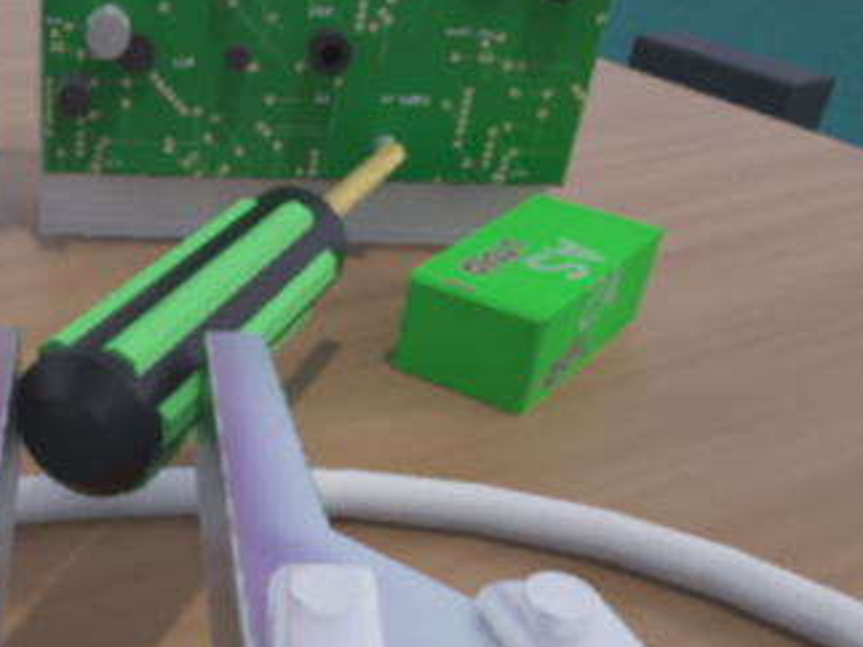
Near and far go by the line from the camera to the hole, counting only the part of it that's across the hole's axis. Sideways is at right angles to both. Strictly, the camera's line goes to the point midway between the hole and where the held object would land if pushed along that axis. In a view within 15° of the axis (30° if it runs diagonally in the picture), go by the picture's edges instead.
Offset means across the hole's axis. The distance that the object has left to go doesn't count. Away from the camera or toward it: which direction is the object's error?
Away from the camera.
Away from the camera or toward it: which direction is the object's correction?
Toward the camera.
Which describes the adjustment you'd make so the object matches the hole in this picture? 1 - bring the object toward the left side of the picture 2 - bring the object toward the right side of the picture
1
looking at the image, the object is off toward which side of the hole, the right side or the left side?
the right side
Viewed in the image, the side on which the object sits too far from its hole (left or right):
Right
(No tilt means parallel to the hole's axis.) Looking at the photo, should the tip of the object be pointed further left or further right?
It should be pointed further left.
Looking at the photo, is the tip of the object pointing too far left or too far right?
It's pointing too far right.
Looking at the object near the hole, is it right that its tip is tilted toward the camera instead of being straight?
No
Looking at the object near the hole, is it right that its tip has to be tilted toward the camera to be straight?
Yes
